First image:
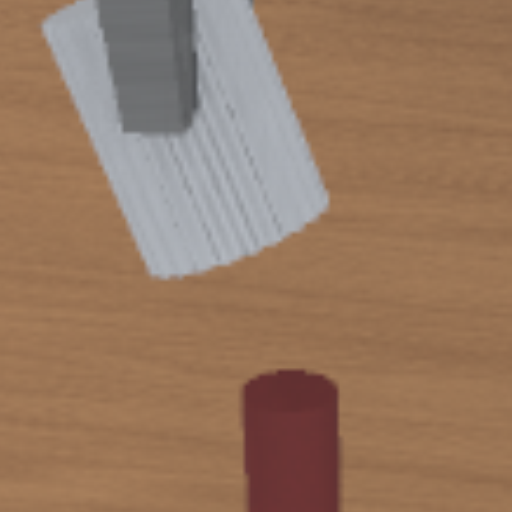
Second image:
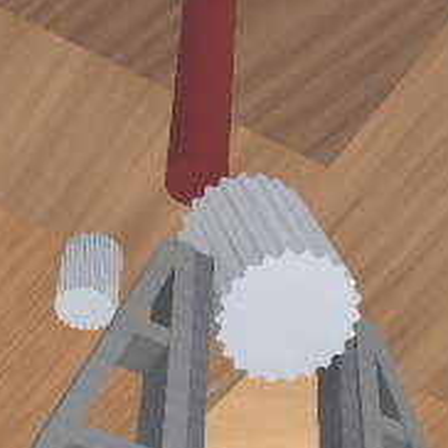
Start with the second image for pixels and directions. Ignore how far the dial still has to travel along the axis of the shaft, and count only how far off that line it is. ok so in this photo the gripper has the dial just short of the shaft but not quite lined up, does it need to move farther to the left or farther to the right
farther to the left
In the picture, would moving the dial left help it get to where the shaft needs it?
Yes
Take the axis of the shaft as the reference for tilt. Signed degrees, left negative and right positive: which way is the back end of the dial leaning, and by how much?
+13°
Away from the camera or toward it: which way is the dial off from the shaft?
toward
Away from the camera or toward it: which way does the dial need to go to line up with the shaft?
away
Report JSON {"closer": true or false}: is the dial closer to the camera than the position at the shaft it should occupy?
{"closer": true}
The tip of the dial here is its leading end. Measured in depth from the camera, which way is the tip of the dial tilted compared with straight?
Away from the camera
